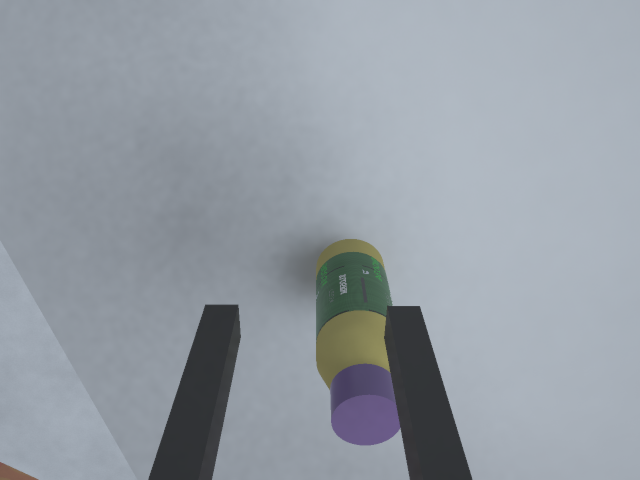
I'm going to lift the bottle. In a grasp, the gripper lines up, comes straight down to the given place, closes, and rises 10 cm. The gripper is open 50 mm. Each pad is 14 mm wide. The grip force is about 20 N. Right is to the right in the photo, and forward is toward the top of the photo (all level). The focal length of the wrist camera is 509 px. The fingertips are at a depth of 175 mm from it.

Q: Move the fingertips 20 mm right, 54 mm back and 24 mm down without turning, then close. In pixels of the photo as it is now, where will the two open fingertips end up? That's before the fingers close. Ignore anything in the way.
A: [302, 385] and [417, 386]

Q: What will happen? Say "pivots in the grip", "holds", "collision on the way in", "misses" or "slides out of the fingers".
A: holds

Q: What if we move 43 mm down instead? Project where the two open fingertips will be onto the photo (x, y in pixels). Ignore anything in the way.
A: [253, 256] and [373, 257]

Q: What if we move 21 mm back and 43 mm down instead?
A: [256, 299] and [370, 300]

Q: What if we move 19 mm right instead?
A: [294, 319] and [438, 320]

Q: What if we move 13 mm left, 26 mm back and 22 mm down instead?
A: [219, 336] and [342, 337]
